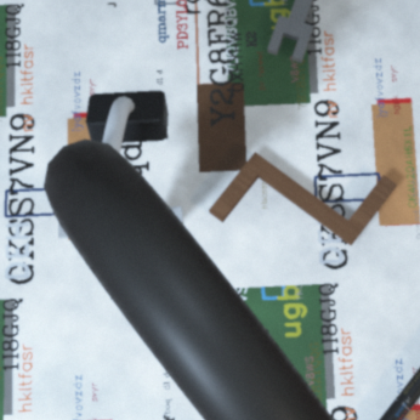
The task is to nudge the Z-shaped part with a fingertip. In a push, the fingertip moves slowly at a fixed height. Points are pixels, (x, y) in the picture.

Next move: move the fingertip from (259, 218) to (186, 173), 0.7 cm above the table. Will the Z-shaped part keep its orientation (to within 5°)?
No

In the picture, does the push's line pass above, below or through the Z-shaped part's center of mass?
Below it

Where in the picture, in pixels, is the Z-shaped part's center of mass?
(303, 198)
